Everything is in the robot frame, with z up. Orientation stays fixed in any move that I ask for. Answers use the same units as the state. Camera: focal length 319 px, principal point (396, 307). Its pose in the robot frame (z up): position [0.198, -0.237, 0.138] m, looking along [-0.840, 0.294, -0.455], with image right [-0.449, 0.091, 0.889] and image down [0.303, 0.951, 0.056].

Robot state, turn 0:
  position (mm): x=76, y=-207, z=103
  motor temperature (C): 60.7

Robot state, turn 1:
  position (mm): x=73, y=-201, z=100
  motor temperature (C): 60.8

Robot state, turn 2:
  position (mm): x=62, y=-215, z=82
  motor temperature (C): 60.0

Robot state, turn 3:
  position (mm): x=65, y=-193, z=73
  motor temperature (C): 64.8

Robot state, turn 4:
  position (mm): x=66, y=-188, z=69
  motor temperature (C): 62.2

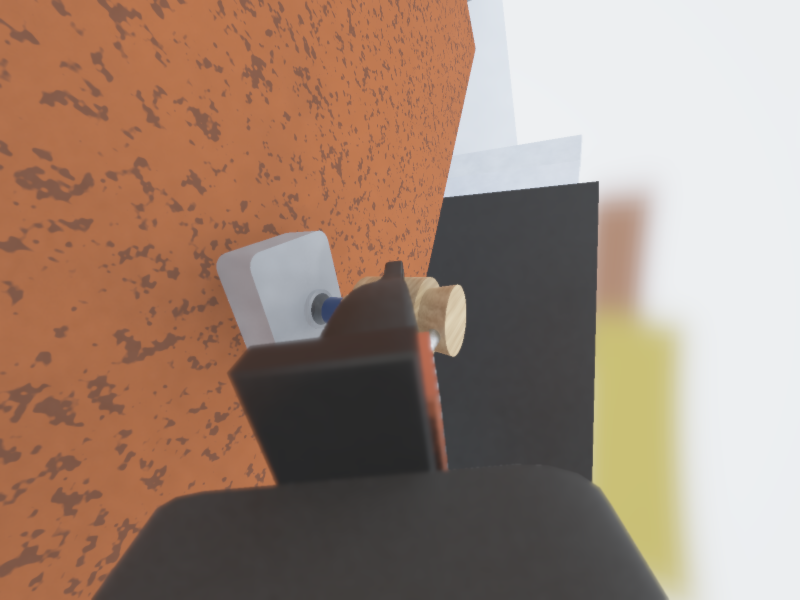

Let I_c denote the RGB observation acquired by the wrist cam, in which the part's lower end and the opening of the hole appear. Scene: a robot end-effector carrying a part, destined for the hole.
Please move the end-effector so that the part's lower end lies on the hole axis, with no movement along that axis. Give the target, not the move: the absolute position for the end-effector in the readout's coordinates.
x=67, y=-189, z=69
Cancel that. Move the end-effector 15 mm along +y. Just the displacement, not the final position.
x=0, y=15, z=0
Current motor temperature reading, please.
62.2 C
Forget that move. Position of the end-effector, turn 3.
x=65, y=-193, z=73
